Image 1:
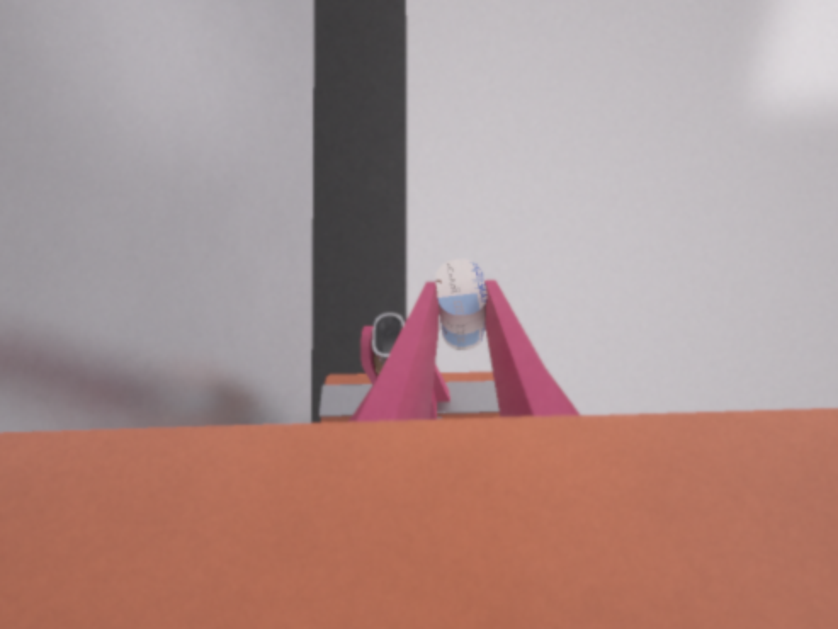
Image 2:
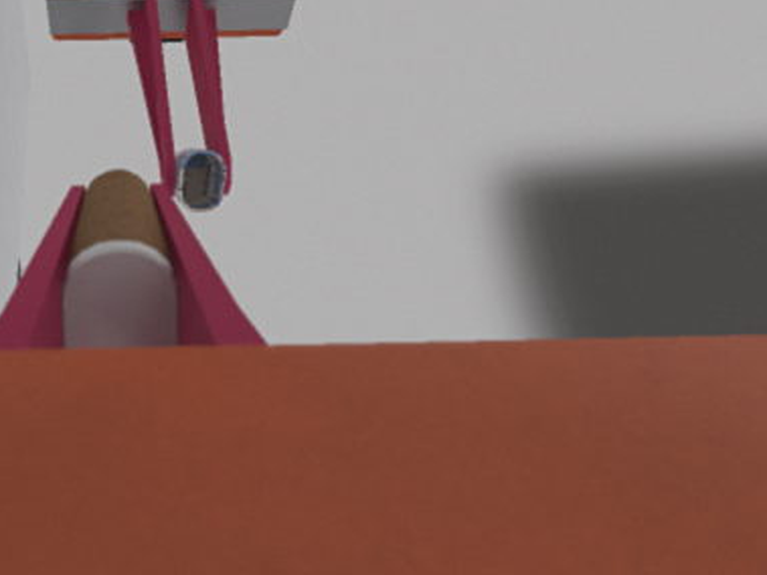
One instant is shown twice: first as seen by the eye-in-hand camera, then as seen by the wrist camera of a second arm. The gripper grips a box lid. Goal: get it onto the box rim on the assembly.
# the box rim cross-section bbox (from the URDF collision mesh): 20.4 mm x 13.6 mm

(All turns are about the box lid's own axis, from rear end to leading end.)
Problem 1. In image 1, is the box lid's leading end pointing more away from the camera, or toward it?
Away
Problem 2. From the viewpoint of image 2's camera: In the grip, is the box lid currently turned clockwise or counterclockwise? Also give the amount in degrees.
Clockwise, 6°
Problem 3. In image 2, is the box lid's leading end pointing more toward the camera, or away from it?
Toward
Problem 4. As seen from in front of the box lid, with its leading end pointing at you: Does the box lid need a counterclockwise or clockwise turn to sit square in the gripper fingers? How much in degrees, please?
Counterclockwise, 6°
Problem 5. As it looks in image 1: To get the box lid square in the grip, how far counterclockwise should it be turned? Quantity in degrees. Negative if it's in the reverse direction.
-6
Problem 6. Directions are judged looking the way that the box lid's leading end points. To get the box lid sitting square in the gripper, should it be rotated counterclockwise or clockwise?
Clockwise
